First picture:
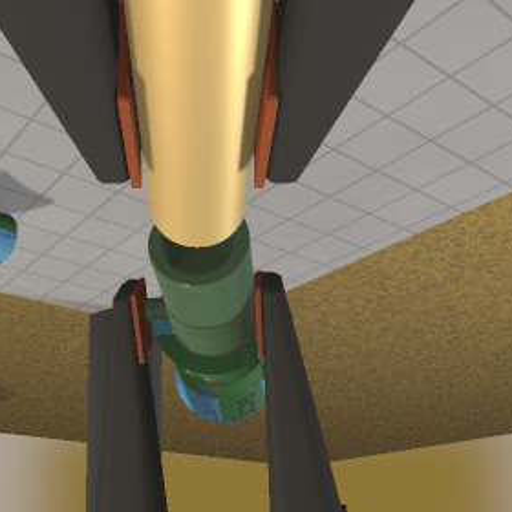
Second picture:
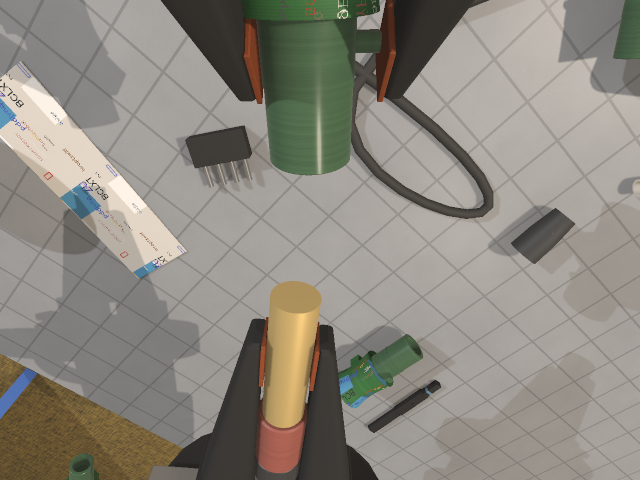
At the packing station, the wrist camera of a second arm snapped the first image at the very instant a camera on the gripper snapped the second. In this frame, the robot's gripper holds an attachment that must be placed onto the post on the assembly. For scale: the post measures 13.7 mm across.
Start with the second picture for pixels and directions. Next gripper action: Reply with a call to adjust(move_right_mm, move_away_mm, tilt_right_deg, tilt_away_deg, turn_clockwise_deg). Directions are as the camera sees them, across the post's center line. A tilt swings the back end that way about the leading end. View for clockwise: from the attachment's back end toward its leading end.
adjust(0.4, -11.9, 7, 6, 0)
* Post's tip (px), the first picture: x=197, y=202
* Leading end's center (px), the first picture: x=198, y=240
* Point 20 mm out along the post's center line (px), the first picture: x=197, y=265
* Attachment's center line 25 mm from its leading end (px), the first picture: x=212, y=303
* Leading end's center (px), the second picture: x=310, y=157
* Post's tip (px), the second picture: x=296, y=296
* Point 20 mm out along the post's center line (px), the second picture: x=303, y=230
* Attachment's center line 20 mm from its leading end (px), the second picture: x=308, y=71
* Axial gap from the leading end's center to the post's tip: 34.2 mm
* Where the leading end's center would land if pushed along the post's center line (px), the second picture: x=297, y=270
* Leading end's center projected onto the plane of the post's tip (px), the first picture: x=198, y=126
